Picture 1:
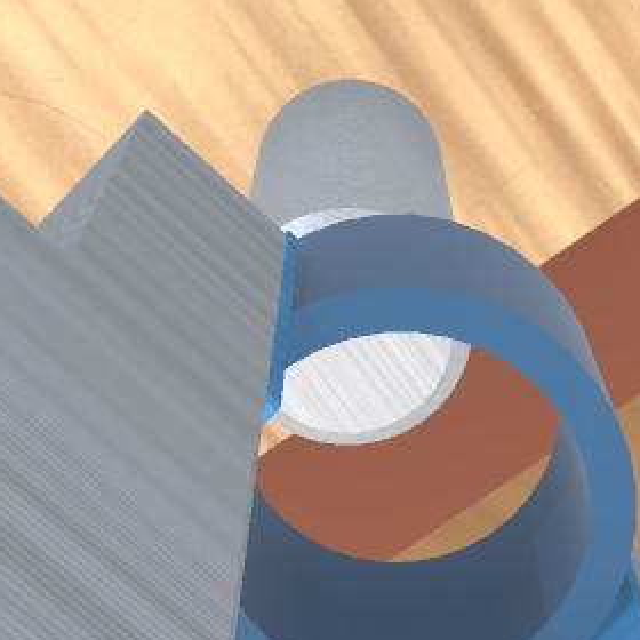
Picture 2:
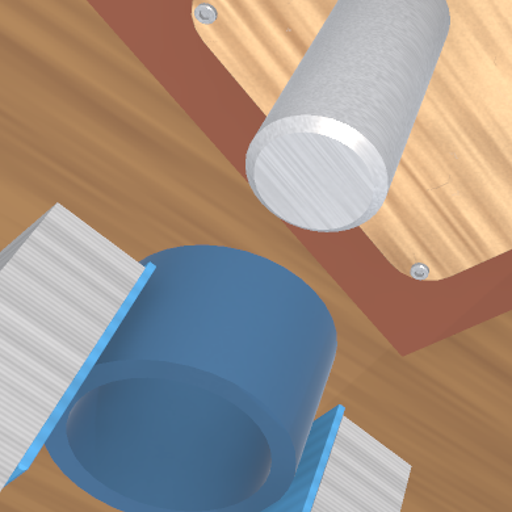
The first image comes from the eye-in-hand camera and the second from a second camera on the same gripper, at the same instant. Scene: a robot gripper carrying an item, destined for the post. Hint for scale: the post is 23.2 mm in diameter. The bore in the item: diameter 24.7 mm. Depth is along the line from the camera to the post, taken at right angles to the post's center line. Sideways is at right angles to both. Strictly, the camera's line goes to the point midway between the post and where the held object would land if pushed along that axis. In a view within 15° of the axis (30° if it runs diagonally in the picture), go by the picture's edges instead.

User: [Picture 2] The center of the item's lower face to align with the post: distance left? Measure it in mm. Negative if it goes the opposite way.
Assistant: -1.9
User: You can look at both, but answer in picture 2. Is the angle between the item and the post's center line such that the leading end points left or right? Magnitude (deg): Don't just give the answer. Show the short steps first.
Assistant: Leading end at [226, 327]
20 mm back along its center line: [172, 443]
If it were straight, that would be at [170, 438]
The difference has a component of 3.7 px right
At about 8.37 px/mm, that's 3.7 / 8.37 = 0.4 mm
Its rear end leans asin(0.4 / 20) = 1° that way, so its leading end points left
Answer: left, 1°
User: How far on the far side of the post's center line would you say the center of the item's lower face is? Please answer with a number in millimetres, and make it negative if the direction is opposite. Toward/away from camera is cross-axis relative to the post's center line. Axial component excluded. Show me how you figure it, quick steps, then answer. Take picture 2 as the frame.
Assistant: Picture 2: leading end at [226, 327], post at [313, 182]
Picture 1: leading end at [396, 410], post at [347, 335]
Let g be the gap along the axis, d the offset away from picture 2's camera, and s the offset to the right in picture 2
s ≈ -1.9 mm
In picture 2 it looks 23.1 mm out along the axis: 0.62 g + 0.78 d + 0.01 s = 23.1
In picture 1 it looks 5.6 mm out along the axis: 0.33 g - 0.88 d - 0.35 s = 5.6
Solving: g = 30.1 mm, d = 5.7 mm
Answer: 5.7
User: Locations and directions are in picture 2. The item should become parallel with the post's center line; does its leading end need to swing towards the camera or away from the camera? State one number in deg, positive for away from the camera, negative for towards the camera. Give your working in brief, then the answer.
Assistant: Leading end at [226, 327]
20 mm back along its center line: [172, 443]
If it were straight, that would be at [170, 438]
The difference has a component of 3.8 px away from the camera
At about 5.49 px/mm, that's 3.8 / 5.49 = 0.7 mm
Its rear end leans asin(0.7 / 20) = 2° that way, so its leading end points towards the camera
Answer: 2
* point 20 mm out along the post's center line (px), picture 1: [346, 415]
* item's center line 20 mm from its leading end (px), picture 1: [400, 510]
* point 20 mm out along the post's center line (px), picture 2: [275, 259]
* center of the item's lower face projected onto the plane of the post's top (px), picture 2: [290, 201]
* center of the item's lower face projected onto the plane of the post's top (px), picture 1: [390, 289]
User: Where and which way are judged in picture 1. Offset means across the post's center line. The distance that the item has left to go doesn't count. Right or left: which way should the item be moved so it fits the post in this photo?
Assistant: left
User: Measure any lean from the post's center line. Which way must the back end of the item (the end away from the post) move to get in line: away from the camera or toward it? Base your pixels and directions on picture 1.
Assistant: Away from the camera
